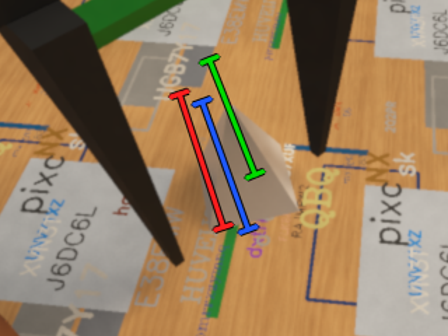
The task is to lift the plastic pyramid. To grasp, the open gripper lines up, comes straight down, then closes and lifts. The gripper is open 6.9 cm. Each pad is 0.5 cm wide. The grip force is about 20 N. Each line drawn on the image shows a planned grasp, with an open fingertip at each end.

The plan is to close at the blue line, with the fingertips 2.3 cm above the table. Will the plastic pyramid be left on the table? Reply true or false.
false
